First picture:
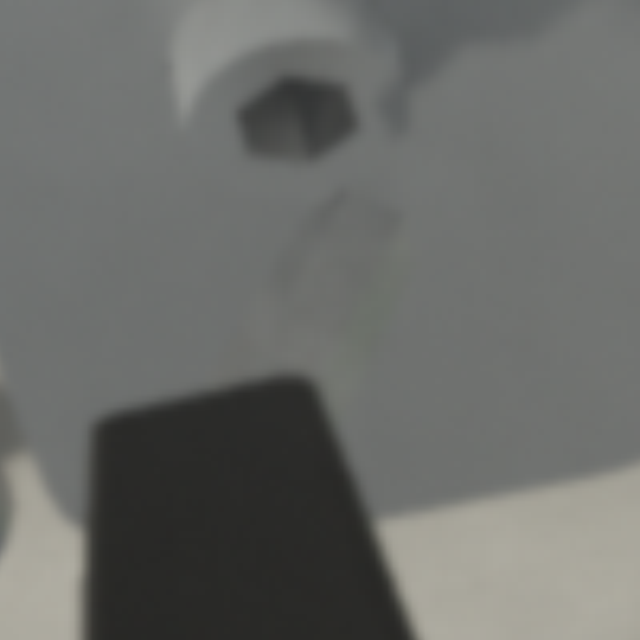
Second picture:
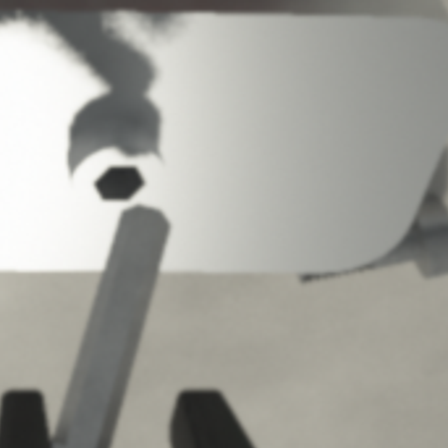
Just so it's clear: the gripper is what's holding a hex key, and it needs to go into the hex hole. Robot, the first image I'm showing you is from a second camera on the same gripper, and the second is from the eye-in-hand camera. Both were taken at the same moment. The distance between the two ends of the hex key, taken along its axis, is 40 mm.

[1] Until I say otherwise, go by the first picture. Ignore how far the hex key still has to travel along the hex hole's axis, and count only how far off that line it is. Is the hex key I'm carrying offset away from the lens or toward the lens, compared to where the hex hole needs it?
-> It's offset away from the lens.
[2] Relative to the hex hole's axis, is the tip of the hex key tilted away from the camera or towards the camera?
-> away
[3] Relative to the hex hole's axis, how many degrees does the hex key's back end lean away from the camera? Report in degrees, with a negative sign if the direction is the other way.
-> -22
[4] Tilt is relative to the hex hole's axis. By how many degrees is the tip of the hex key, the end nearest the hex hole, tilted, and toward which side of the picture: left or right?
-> 21° to the right
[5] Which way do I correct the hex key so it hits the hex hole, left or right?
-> left
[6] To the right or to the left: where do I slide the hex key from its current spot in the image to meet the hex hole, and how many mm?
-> To the left, 2 mm
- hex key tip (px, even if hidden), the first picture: [359, 237]
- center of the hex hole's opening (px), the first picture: [297, 120]
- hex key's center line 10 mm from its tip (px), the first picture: [314, 325]
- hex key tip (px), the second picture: [147, 214]
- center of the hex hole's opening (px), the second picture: [119, 183]
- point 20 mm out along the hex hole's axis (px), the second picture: [145, 286]
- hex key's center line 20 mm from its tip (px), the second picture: [108, 348]
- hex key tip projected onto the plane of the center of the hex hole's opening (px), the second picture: [135, 174]
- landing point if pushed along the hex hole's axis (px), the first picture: [333, 137]
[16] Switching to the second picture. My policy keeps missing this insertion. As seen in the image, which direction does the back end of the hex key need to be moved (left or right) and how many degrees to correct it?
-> Right, 27 degrees
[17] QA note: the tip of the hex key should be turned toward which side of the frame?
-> Left
